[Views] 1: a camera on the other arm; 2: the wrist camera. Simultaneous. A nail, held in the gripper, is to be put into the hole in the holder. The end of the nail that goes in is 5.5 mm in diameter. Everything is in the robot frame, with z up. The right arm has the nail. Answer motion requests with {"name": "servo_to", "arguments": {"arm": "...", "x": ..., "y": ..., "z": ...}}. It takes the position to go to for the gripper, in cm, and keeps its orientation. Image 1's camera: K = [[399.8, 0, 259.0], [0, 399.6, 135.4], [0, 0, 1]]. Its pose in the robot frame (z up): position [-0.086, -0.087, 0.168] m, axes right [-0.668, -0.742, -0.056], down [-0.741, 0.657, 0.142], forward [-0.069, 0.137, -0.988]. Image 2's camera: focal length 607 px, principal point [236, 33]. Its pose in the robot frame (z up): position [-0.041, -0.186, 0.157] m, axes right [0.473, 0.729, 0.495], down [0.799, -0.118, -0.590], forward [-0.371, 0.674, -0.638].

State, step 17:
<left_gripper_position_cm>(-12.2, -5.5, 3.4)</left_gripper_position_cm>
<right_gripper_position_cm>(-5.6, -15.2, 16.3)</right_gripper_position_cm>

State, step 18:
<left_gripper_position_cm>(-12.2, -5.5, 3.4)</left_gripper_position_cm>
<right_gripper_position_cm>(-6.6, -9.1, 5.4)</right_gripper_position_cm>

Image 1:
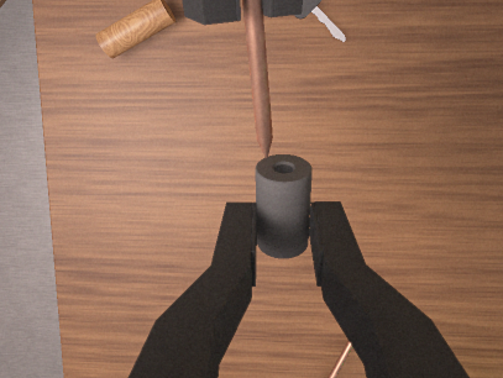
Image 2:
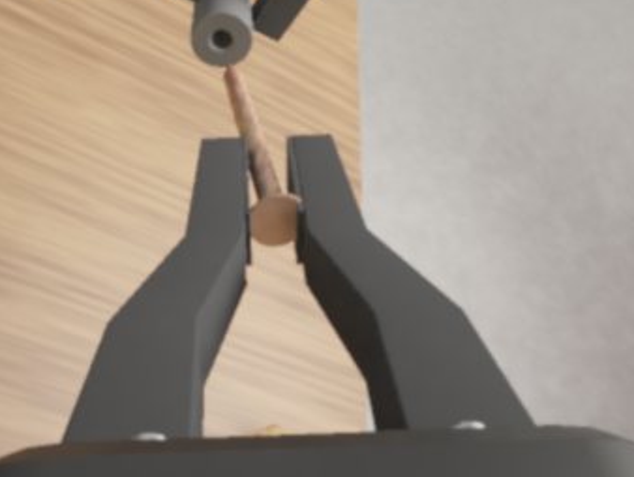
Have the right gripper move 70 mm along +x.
{"name": "servo_to", "arguments": {"arm": "right", "x": 0.4, "y": -9.1, "z": 5.4}}

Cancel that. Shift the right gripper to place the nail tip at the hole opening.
{"name": "servo_to", "arguments": {"arm": "right", "x": -7.1, "y": -9.4, "z": 6.0}}
